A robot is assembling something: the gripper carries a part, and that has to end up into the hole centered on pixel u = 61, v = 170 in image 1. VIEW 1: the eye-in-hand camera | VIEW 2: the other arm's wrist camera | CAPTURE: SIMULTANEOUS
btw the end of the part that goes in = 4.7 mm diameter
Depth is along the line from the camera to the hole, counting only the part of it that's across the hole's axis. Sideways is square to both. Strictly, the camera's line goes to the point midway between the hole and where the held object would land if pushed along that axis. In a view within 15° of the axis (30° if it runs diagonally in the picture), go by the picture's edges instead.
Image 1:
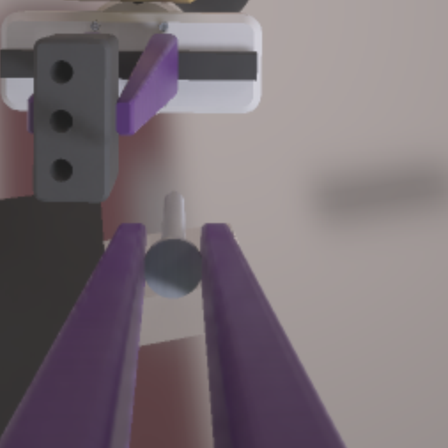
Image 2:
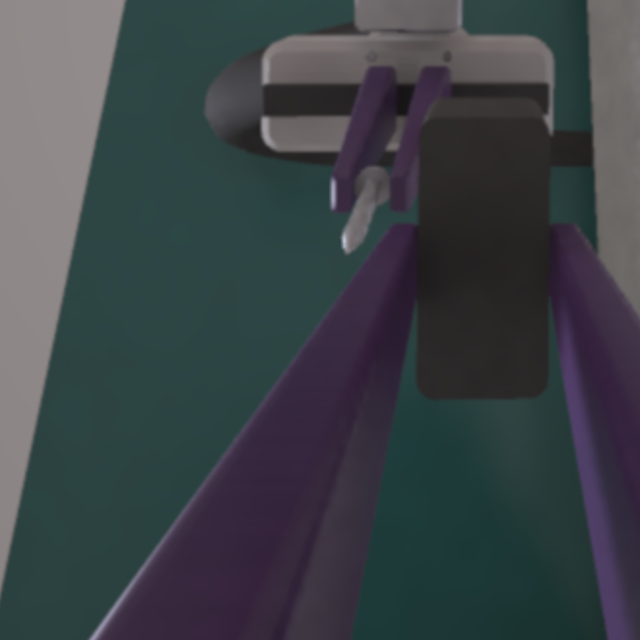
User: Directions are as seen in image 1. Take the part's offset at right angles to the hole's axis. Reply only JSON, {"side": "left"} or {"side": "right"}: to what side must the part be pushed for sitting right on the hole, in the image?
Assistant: {"side": "left"}
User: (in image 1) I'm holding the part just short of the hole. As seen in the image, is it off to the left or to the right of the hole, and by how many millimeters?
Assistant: To the right, 28.4 mm
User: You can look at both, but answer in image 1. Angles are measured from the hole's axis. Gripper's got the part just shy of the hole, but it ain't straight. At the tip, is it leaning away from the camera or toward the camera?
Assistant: Away
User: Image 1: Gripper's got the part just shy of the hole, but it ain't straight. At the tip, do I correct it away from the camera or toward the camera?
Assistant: Toward
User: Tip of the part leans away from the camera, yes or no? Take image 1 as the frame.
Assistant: Yes
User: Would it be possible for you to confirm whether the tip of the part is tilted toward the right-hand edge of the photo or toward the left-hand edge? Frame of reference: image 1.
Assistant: It is tilted toward the left-hand edge.
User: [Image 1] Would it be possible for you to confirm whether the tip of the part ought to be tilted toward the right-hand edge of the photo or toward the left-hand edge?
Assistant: It ought to be tilted toward the right-hand edge.
